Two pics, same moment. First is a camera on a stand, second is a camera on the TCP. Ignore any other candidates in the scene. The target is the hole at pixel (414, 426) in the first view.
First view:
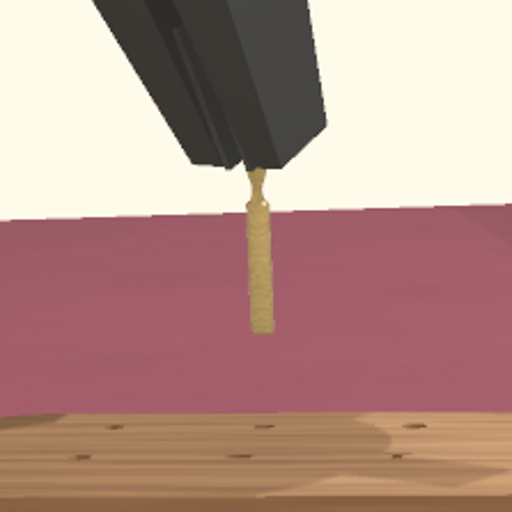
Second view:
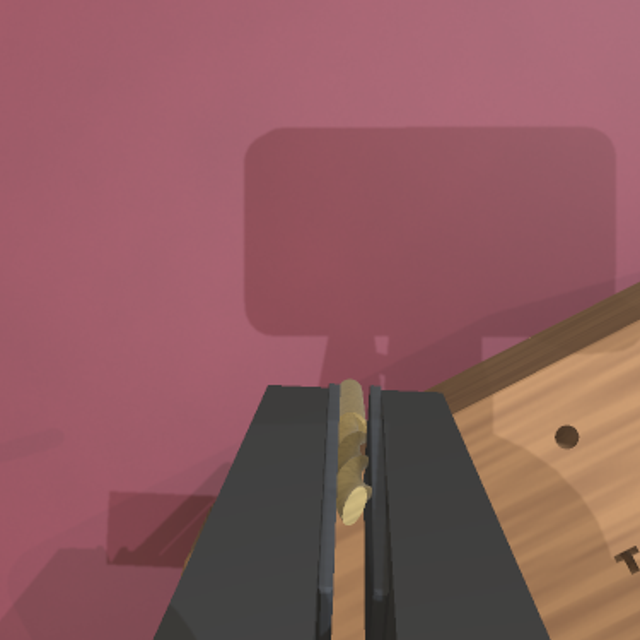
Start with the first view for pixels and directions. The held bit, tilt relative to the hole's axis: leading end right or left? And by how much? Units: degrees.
0 degrees

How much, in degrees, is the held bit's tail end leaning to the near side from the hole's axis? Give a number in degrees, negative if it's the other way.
0

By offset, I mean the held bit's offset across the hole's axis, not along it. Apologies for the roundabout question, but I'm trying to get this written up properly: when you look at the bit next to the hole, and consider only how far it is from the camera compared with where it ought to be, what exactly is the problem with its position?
It's too far from the camera

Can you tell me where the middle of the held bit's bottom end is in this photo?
[262, 333]

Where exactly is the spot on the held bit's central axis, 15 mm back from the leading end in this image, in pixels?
[259, 249]

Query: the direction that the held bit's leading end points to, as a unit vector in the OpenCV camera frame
[0.01, 0.99, 0.16]

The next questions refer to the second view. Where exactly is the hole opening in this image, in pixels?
[566, 437]

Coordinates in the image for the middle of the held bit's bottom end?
[349, 391]

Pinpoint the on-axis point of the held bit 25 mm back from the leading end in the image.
[351, 430]

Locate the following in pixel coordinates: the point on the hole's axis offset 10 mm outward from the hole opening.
[585, 453]

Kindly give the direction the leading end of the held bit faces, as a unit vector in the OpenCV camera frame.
[0.02, -0.03, 1.00]

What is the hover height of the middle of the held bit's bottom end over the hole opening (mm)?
12

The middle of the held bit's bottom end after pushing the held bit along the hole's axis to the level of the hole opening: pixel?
[348, 377]

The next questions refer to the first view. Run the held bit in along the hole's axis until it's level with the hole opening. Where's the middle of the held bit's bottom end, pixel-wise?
[264, 398]

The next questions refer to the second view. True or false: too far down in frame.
False

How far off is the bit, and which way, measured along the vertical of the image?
10 mm toward the top
